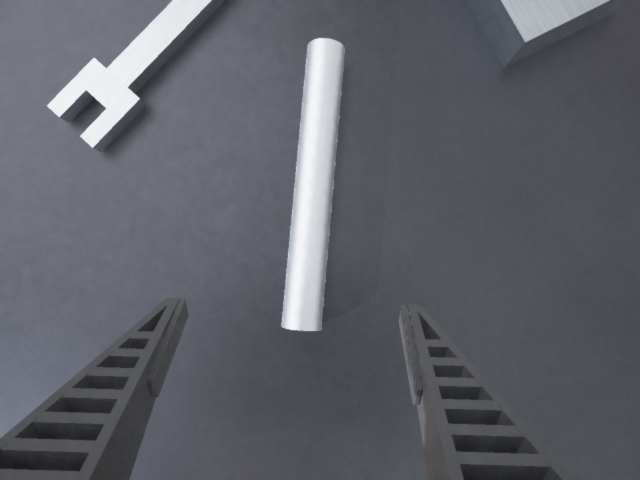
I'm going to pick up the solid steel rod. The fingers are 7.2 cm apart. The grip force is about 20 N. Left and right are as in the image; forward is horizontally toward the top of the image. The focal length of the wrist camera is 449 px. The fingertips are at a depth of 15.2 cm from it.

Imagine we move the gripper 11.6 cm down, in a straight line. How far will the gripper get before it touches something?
About 9.5 cm
